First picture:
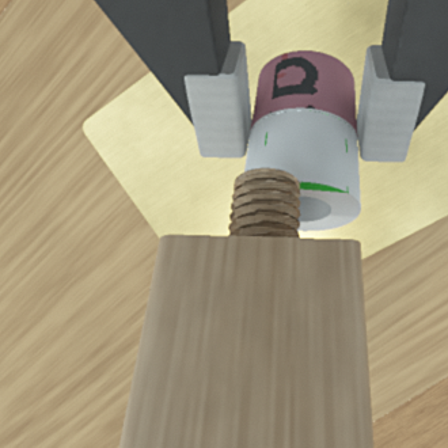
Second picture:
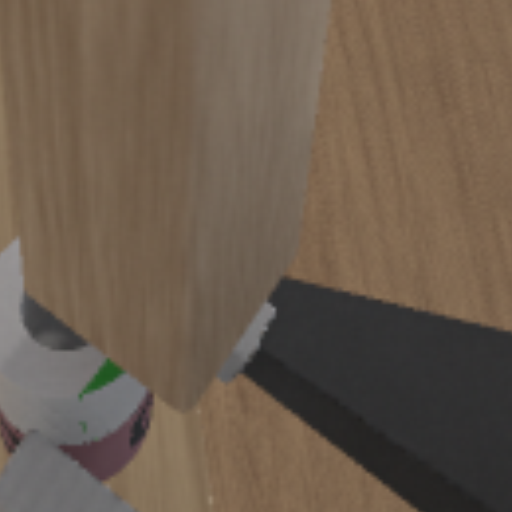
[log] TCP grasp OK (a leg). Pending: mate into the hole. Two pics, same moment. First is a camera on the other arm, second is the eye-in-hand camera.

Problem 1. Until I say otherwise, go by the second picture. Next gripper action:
Tilt the leg's rear end 3° further from the camera, pivoting on its tip. Move the leg 10.9 mm to the left and 1.6 mm further from the camera. Then slide it straight in.
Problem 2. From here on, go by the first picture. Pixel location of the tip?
(267, 183)
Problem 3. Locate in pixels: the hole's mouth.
(300, 209)
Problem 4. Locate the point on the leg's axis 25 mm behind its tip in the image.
(254, 386)
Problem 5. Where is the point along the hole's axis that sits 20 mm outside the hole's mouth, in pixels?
(293, 344)
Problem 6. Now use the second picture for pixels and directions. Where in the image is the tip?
(161, 311)
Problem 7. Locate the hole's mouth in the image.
(66, 304)
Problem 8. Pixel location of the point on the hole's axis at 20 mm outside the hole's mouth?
(58, 214)
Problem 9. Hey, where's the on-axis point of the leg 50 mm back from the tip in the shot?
(165, 66)
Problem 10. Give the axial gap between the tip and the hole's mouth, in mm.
0.4 mm
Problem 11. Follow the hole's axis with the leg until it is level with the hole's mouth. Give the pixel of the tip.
(161, 313)
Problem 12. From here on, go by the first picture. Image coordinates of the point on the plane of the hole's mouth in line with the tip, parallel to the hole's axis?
(267, 181)
